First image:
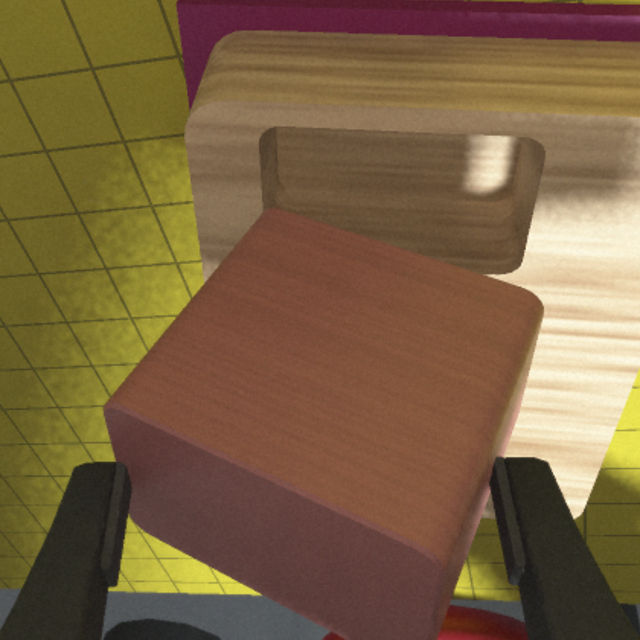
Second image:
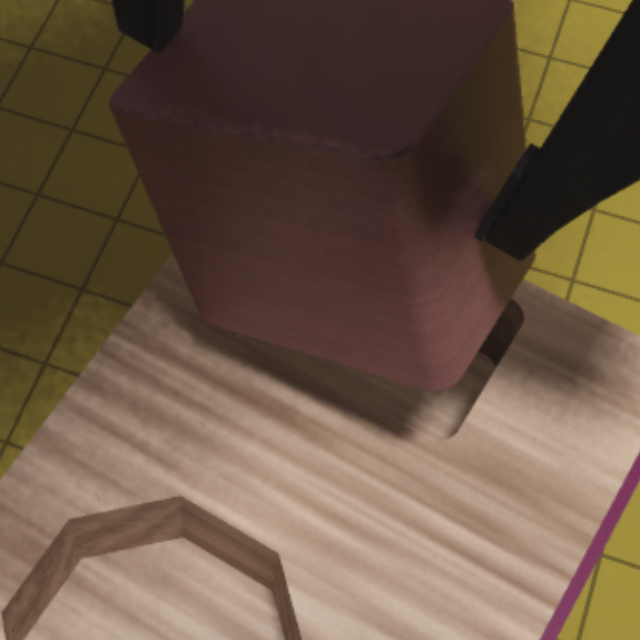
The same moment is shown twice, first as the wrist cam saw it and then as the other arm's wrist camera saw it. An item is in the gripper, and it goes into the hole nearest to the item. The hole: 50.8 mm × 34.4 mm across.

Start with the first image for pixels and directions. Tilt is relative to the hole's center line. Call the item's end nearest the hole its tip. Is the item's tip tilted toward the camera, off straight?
No.
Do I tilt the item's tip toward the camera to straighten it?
Yes.
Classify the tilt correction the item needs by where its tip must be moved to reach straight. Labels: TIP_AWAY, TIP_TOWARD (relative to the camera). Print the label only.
TIP_TOWARD
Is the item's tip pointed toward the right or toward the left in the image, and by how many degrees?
Toward the right, 21°
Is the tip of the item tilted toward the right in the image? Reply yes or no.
yes
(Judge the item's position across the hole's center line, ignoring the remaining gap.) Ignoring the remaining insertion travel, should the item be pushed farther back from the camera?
No.
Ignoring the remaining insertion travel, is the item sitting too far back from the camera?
Yes.
